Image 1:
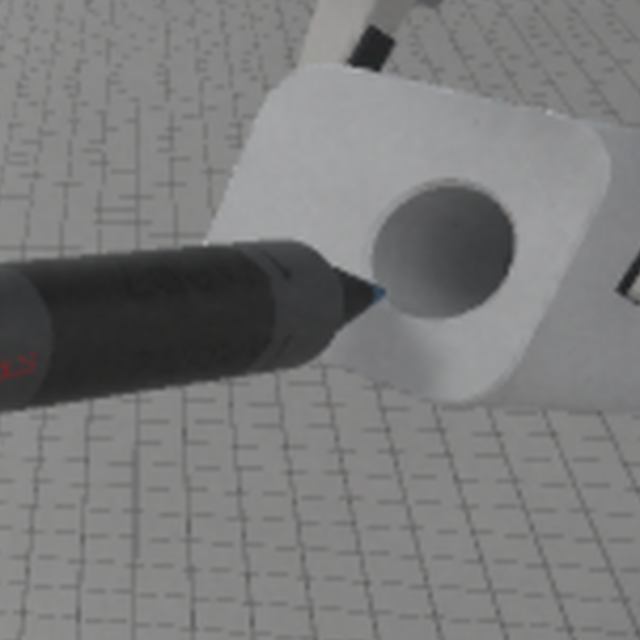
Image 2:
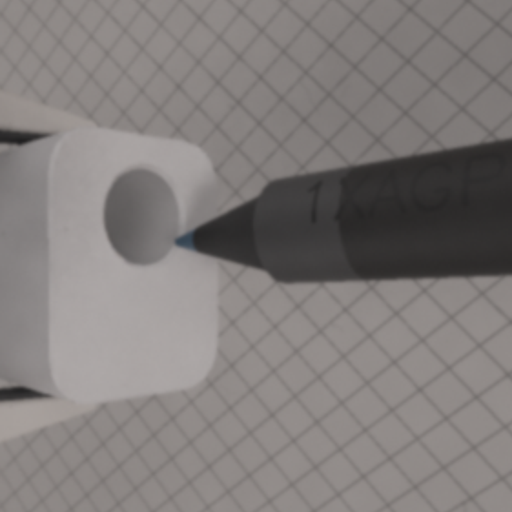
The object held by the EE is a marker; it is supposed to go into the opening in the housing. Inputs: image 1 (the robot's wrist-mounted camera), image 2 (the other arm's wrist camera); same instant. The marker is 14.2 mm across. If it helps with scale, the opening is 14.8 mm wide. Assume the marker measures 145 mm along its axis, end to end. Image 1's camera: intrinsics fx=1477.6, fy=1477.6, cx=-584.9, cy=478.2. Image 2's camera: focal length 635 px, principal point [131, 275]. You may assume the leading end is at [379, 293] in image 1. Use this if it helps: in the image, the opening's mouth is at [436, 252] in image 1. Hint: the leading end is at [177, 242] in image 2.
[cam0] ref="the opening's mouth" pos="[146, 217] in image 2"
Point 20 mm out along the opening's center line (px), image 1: [329, 239]
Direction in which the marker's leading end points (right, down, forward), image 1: [0.88, -0.13, 0.46]
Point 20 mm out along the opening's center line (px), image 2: [245, 207]
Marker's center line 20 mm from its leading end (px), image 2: [288, 230]
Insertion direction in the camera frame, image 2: [-0.61, -0.01, 0.79]
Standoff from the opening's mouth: 0.2 mm
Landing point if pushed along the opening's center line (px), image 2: [176, 242]
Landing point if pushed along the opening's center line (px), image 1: [380, 293]
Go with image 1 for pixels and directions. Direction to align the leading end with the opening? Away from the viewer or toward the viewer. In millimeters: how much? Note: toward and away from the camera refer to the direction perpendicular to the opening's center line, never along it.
4.9 mm toward
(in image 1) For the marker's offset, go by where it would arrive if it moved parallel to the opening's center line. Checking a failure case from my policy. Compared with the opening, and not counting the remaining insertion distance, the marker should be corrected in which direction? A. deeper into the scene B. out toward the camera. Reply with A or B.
B
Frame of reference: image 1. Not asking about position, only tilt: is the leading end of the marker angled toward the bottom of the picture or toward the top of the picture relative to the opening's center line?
Up
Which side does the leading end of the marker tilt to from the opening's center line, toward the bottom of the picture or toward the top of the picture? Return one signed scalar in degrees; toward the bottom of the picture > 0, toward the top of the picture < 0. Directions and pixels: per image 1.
-7
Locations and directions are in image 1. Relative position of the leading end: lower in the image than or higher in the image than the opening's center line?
Lower
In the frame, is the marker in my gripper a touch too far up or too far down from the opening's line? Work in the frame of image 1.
down
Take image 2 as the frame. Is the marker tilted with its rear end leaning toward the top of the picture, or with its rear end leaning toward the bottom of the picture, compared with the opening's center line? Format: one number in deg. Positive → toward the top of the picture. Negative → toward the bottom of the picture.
+2
